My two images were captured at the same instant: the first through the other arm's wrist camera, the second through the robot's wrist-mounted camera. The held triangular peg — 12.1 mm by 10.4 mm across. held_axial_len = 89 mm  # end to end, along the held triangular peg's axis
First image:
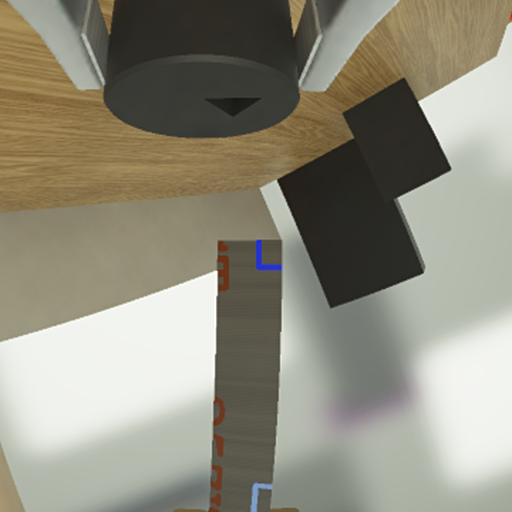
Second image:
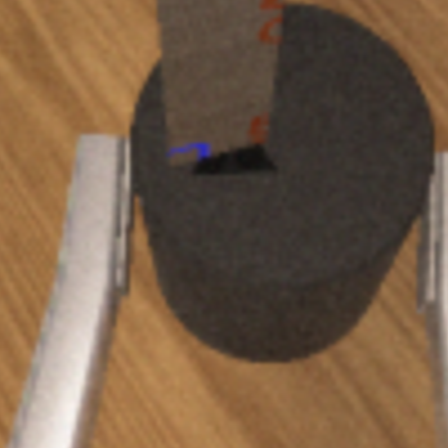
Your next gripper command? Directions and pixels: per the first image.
Turn the held triangular peg 15° clockwise, as seen from its rear end. Move the held triangular peg 4 mm left and 8 mm away from the camera. Then guide it straight in.
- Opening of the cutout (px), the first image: (233, 104)
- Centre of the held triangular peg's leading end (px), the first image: (253, 241)
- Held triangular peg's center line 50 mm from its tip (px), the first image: (244, 483)
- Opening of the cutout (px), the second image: (234, 149)
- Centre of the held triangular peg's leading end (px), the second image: (210, 127)
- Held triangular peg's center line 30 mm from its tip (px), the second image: (211, 24)
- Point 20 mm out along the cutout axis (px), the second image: (235, 100)
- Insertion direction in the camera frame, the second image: [0.03, 0.27, 0.96]
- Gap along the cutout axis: 31 mm
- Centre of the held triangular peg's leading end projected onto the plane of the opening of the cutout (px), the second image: (212, 200)
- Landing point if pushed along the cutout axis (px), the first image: (248, 89)
